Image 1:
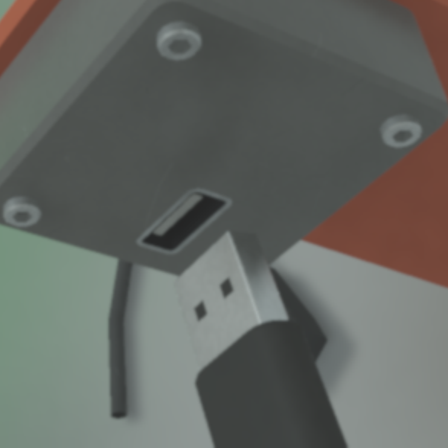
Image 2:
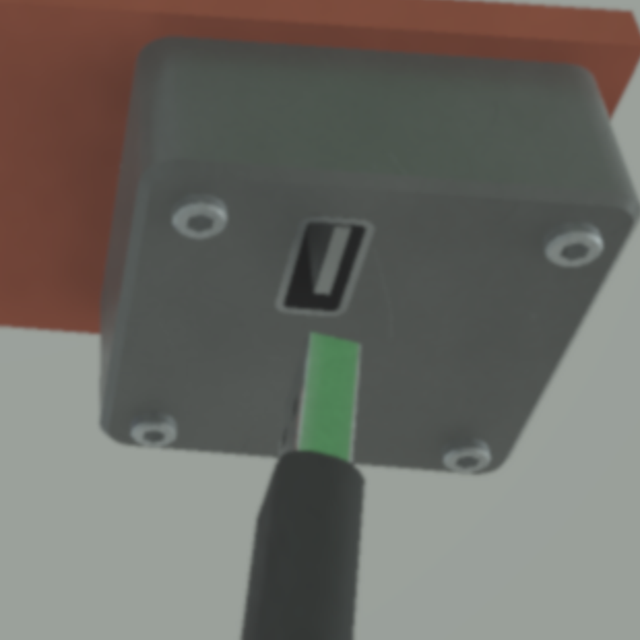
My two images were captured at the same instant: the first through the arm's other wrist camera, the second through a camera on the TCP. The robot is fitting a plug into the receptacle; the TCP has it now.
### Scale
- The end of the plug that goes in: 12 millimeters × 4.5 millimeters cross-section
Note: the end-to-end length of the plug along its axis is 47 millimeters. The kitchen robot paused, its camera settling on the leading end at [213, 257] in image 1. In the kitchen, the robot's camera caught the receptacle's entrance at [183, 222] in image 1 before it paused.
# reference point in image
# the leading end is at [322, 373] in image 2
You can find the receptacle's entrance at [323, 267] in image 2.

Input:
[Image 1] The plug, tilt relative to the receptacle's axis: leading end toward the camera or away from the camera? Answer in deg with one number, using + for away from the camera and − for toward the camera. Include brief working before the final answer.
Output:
If it were straight, the plug would be seen about 58° from end-on
It's seen about 64° from end-on
Its back end leans 64 - 58 = 6° away from the camera, so its leading end points toward the camera
Final answer: -6

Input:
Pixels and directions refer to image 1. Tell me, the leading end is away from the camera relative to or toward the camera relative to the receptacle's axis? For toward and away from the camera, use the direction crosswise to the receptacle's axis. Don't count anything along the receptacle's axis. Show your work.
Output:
Image 1: leading end at [213, 257], receptacle at [183, 222]
Image 2: leading end at [322, 373], receptacle at [323, 267]
Let g be the gap along the axis, d the offset away from image 1's camera, and s the offset to the right in image 1
s ≈ 3.1 mm
In image 1 it looks 4.6 mm out along the axis: 0.83 g + 0.55 d - 0.01 s = 4.6
In image 2 it looks 9.1 mm out along the axis: 0.79 g - 0.56 d + 0.24 s = 9.1
Solving: g = 8.0 mm, d = -3.6 mm
Final answer: Toward
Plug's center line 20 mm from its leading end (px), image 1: [269, 421]
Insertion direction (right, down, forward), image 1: [-0.07, -0.68, 0.73]
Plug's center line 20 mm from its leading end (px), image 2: [299, 589]
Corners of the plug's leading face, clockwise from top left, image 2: [308, 329], [362, 341], [334, 414], [284, 402]
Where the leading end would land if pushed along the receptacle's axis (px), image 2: [312, 299]
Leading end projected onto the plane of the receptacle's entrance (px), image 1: [205, 202]
